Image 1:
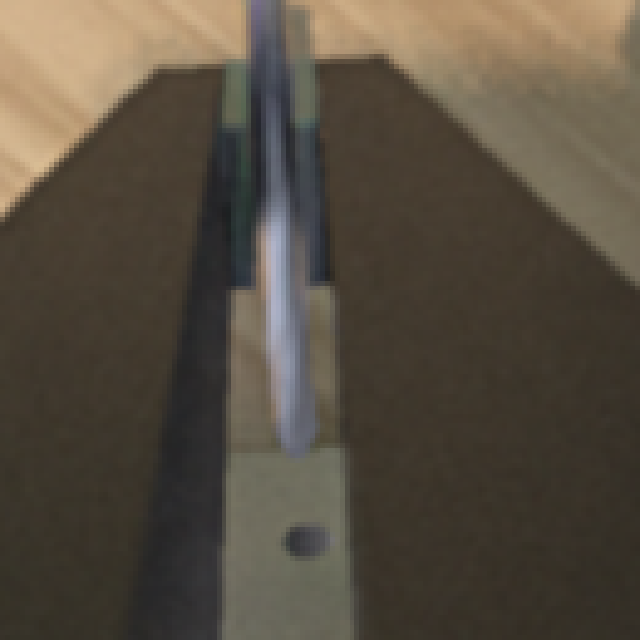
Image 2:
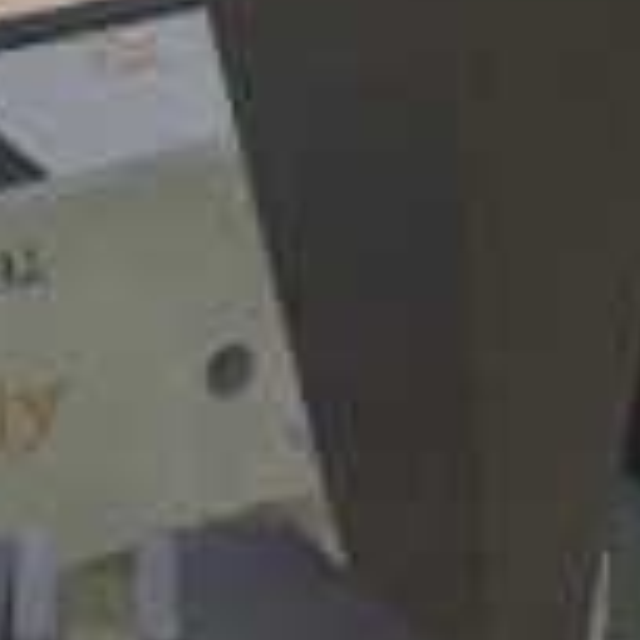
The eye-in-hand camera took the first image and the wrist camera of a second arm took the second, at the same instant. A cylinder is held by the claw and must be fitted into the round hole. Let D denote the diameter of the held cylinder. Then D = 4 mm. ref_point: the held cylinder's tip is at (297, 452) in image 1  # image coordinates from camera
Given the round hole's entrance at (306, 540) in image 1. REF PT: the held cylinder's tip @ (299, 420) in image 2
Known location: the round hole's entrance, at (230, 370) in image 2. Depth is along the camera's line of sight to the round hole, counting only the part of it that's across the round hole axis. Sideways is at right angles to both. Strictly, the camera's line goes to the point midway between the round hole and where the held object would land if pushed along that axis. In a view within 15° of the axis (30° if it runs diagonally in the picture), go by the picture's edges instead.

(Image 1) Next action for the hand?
It's lined up and straight, so slide it straight in.
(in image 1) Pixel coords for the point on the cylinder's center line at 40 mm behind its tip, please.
(268, 56)
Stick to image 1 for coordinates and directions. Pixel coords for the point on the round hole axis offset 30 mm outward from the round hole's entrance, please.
(287, 256)
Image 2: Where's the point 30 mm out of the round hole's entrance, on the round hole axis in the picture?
(449, 549)
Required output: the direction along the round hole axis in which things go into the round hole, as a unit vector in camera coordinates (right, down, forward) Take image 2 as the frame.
[-0.47, -0.34, 0.82]
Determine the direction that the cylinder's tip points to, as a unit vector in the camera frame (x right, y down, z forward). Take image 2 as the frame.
[-0.47, -0.34, 0.82]
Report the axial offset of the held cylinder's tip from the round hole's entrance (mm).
9.8 mm
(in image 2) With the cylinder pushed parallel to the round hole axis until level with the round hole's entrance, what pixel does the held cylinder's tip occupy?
(233, 367)
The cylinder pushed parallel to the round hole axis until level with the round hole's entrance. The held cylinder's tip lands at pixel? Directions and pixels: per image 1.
(303, 542)
